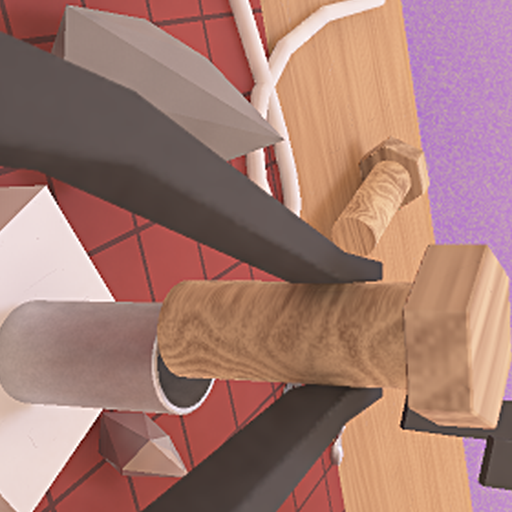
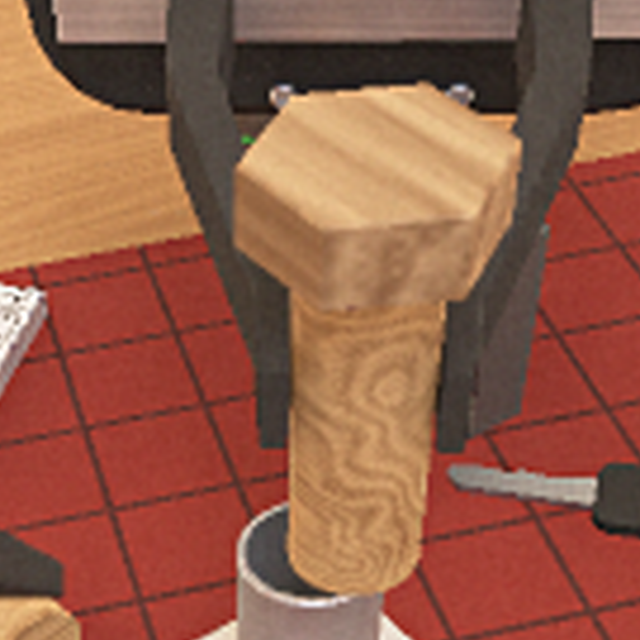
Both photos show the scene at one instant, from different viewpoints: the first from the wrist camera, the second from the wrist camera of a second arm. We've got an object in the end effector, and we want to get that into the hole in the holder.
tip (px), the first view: (187, 328)
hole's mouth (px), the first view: (188, 358)
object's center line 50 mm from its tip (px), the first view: (404, 335)
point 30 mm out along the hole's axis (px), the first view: (313, 364)
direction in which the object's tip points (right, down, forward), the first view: [-0.95, -0.01, 0.32]
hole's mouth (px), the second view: (311, 550)
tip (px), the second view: (353, 548)
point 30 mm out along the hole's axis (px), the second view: (316, 397)
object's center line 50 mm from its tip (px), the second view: (370, 274)
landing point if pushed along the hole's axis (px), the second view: (353, 549)
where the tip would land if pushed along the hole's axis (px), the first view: (187, 328)
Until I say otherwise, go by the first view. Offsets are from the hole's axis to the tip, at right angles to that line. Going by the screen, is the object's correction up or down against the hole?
The correction is down on the screen.
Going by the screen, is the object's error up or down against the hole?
The error is up on the screen.
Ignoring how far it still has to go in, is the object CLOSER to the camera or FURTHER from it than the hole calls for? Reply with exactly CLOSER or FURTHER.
CLOSER
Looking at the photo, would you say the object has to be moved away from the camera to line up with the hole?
Yes
